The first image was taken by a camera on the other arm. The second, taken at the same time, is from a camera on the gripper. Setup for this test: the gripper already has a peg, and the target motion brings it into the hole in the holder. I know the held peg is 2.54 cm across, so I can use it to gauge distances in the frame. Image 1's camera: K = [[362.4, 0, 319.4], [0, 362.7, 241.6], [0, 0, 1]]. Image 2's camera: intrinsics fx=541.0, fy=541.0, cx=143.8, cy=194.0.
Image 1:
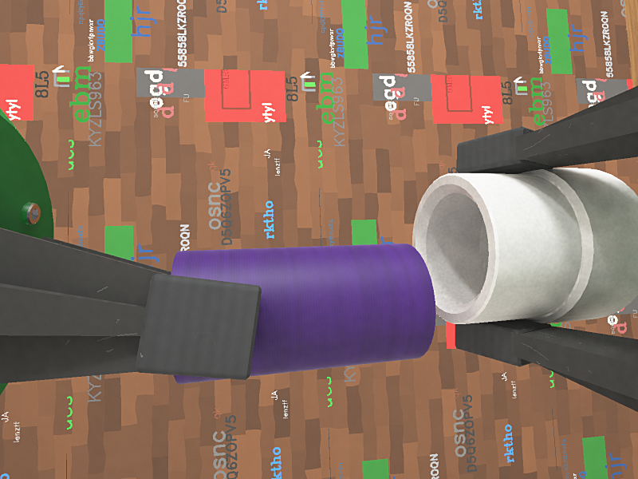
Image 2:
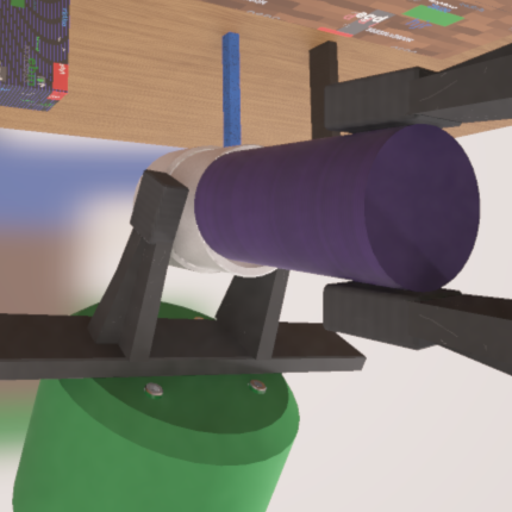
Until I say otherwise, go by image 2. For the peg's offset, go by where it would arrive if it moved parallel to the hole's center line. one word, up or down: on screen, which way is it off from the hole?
up
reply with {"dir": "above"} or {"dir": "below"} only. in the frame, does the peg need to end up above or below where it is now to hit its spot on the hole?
{"dir": "below"}
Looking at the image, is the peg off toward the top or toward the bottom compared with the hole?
It's off toward the top of the image.
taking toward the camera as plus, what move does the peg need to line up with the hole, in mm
-11 mm
